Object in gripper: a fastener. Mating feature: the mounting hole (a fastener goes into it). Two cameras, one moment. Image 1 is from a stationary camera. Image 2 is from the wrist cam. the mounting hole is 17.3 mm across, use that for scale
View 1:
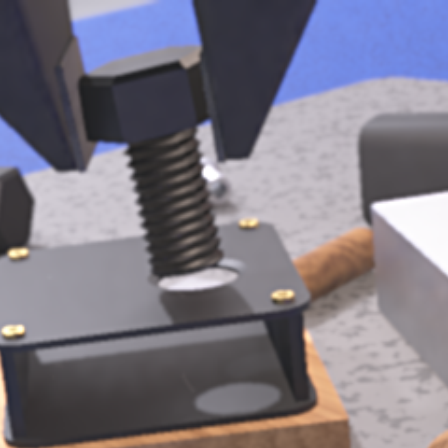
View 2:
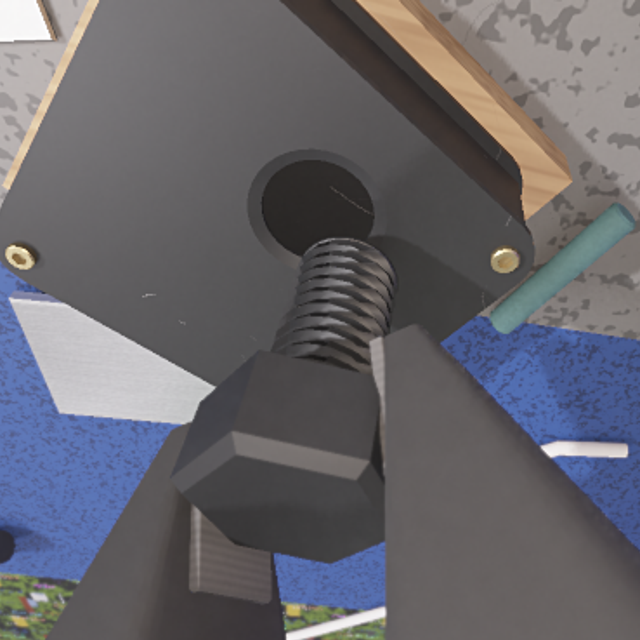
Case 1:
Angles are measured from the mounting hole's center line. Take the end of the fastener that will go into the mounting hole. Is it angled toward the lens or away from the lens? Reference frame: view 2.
Toward the lens
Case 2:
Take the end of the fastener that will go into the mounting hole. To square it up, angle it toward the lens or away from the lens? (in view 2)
Away from the lens
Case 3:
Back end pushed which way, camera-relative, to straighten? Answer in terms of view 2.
Toward the camera.
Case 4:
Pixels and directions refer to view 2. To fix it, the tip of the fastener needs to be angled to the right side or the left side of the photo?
It needs to be angled to the left side.
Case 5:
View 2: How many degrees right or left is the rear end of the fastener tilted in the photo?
4° left.
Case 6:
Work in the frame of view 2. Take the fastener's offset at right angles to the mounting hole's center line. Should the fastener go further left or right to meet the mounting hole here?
left
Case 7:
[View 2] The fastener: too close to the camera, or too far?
Too far
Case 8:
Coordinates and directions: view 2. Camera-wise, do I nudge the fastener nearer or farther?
nearer
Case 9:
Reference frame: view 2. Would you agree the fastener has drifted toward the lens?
No
